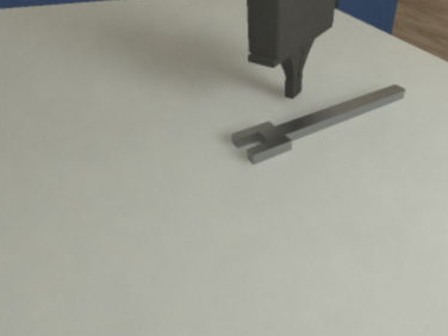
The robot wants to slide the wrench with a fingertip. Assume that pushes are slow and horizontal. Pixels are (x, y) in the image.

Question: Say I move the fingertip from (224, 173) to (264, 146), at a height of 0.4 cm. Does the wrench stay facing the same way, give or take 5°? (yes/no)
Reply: yes
